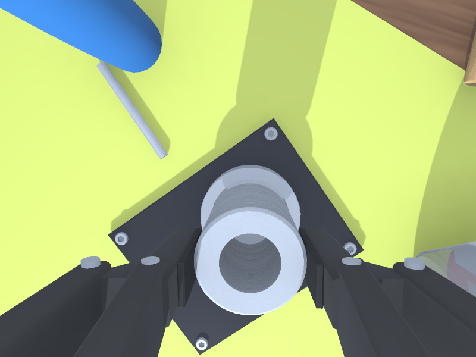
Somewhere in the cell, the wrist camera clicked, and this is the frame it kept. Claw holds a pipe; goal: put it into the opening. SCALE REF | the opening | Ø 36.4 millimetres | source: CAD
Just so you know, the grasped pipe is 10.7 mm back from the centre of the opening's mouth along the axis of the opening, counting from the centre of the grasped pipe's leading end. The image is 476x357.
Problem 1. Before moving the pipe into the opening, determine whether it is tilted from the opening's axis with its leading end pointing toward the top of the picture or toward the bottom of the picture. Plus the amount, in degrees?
0°
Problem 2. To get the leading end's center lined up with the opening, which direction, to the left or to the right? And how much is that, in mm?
0 mm
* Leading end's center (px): [249, 223]
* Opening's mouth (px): [250, 217]
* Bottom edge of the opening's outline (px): [250, 254]
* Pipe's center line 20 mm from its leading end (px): [250, 236]
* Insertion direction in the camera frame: [0.03, -0.14, 0.99]
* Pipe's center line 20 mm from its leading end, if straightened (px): [250, 236]
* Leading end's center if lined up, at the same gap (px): [250, 223]
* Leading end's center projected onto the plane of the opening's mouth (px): [249, 217]
